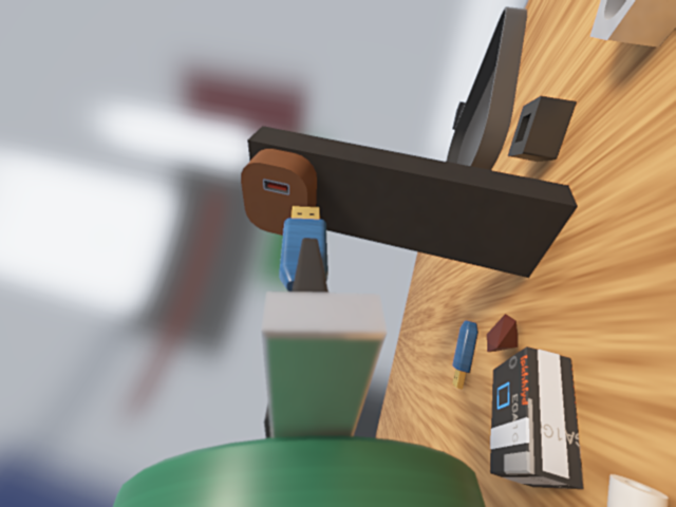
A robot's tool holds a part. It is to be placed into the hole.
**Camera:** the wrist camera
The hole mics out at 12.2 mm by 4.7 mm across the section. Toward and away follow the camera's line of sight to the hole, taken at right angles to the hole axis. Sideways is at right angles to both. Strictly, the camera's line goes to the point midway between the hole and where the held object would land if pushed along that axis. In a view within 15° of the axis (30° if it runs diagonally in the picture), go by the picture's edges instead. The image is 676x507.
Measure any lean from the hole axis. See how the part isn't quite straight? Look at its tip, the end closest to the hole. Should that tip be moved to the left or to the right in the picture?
Right

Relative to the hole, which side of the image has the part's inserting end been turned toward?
Left

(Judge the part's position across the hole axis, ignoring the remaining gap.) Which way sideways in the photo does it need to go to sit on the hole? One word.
left

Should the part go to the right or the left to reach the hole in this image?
The left

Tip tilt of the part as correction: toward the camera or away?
As correction, the tip should be tilted 11° toward the camera.

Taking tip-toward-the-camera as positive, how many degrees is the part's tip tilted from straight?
-11 degrees

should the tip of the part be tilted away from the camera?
no
